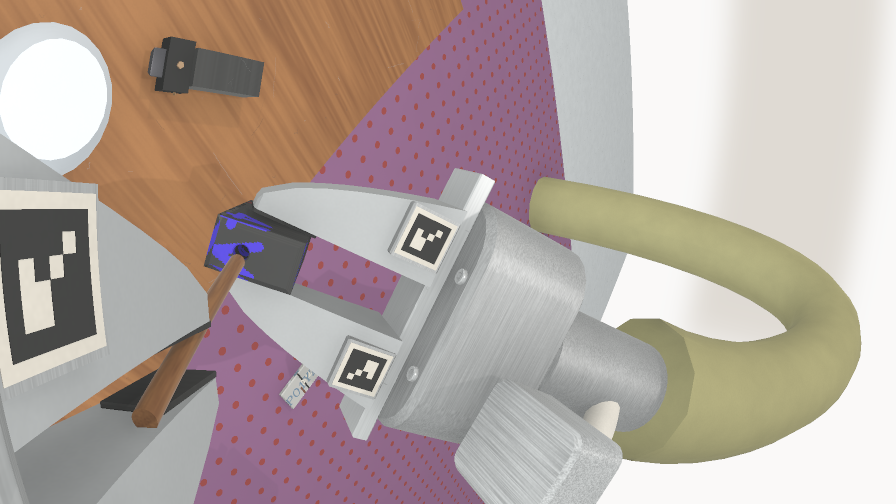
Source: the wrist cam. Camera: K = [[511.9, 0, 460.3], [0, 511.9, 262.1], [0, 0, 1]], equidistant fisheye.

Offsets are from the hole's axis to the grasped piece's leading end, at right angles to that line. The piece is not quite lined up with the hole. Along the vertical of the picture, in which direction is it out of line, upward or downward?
Downward

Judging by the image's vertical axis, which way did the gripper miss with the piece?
Down

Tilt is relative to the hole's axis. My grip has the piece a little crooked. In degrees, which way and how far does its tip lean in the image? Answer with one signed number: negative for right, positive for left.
-2°

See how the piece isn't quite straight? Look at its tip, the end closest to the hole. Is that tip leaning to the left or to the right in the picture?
Right

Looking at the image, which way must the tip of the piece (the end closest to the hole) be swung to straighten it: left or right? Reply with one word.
left

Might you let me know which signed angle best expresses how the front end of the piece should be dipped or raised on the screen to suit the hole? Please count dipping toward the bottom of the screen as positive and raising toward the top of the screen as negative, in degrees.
+8°
